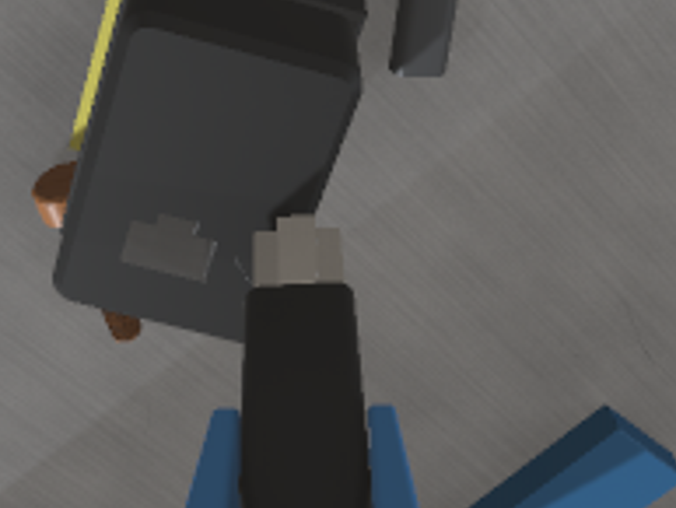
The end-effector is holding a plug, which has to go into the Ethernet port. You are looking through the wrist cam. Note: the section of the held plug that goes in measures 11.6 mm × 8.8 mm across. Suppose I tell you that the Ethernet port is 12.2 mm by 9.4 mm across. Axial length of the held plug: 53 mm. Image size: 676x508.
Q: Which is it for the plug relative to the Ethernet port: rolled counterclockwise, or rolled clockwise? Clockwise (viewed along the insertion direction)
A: Counterclockwise
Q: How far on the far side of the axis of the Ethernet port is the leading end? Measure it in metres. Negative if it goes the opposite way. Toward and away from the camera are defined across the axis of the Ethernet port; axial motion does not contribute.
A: -0.0024
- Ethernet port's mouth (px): (168, 251)
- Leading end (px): (298, 248)
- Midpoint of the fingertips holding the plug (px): (306, 437)
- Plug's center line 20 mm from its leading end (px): (301, 343)
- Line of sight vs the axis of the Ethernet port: 35.8°
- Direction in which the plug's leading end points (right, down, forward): [0.05, -0.47, 0.88]
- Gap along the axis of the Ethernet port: 0.0013 m
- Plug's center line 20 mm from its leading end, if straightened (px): (302, 343)
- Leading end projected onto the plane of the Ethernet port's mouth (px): (298, 242)
